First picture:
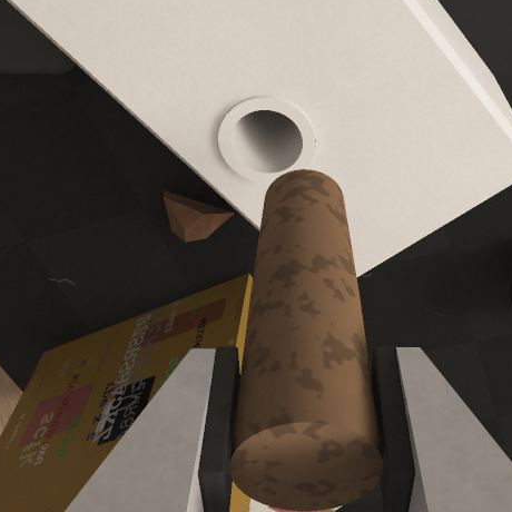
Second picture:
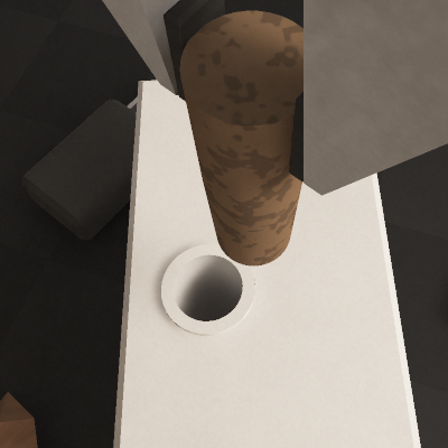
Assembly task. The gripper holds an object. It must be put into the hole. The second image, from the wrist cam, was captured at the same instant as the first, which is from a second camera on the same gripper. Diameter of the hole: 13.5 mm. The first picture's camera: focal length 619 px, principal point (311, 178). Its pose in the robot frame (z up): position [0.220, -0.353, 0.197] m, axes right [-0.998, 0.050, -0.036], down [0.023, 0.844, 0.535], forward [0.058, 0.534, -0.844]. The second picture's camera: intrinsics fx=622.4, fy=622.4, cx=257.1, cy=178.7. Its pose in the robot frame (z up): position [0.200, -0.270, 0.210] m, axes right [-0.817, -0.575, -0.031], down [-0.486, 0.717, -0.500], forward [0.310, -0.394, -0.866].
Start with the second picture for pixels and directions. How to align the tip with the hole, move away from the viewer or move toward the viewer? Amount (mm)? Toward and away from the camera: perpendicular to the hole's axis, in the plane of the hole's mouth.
2.8 mm away

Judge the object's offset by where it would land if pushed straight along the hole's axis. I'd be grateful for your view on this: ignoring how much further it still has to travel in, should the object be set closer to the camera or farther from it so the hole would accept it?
farther

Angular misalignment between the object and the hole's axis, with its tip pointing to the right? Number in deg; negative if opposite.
-1

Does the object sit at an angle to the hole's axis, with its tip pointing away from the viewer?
Yes

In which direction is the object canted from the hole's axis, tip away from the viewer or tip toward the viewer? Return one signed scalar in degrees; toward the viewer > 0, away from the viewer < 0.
-3
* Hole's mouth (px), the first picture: (266, 142)
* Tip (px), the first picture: (304, 202)
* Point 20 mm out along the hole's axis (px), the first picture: (254, 203)
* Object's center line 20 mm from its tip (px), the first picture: (305, 301)
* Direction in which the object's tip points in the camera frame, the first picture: [-0.01, -0.55, 0.84]
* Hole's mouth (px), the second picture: (208, 287)
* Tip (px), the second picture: (253, 230)
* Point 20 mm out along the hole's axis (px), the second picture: (196, 245)
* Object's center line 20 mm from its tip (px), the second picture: (252, 169)
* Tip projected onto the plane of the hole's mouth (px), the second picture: (258, 291)
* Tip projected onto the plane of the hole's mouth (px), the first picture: (311, 117)
